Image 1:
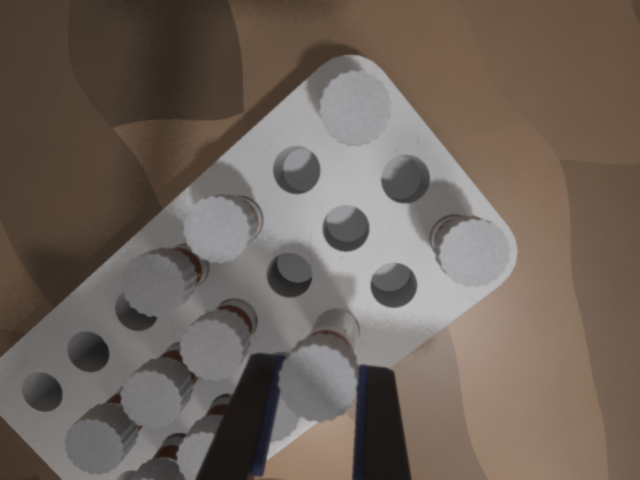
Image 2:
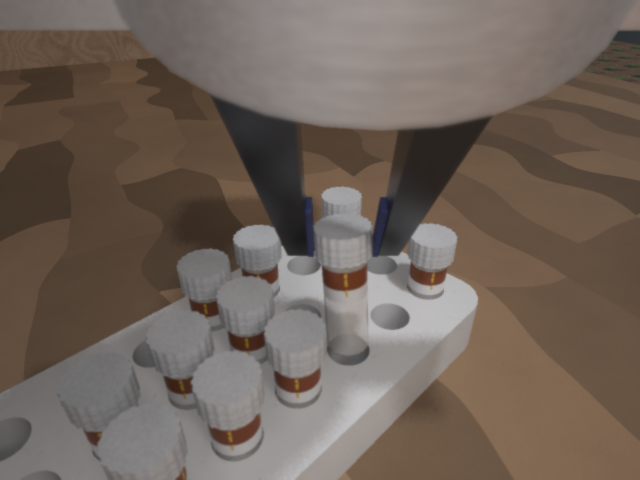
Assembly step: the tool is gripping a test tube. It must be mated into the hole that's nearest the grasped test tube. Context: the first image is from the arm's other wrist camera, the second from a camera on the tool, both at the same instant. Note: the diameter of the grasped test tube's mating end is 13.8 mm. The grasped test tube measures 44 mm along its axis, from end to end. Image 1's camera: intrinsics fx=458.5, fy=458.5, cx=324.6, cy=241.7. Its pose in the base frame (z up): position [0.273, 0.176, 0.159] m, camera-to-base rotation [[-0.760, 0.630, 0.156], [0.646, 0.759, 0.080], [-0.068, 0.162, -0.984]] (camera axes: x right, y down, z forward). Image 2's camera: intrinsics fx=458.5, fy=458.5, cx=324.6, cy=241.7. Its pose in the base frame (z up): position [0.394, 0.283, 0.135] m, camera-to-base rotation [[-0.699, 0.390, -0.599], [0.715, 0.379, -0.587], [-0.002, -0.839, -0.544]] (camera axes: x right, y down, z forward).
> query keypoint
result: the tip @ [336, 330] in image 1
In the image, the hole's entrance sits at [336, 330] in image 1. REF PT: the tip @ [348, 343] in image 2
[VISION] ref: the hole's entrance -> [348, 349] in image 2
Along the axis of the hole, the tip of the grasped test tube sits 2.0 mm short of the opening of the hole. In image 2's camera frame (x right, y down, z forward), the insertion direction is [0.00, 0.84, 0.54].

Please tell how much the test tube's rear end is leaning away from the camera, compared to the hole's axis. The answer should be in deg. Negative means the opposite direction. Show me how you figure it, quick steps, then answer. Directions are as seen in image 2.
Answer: If it were straight, the test tube would be seen about 45° from end-on
It's seen about 49° from end-on
Its rear end leans 49 - 45 = 4° away from the camera, so its tip points toward the camera
Answer: 4
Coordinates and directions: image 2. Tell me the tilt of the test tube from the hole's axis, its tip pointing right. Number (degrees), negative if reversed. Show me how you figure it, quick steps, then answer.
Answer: Tip at [348, 343]
30 mm back along its center line: [344, 267]
If it were straight, that would be at [350, 271]
The difference has a component of 6.5 px left
At about 3.31 px/mm, that's 6.5 / 3.31 = 2.0 mm
Its rear end leans asin(2.0 / 30) = 4° that way, so its tip points right
Answer: 4
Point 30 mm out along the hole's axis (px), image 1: [331, 372]
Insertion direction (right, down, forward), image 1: [0.07, -0.16, 0.98]
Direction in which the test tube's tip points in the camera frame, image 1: [0.12, -0.07, 0.99]
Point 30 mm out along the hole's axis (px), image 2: [350, 278]
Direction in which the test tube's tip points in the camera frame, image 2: [0.06, 0.88, 0.47]
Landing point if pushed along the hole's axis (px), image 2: [348, 347]
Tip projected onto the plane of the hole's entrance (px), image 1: [336, 328]
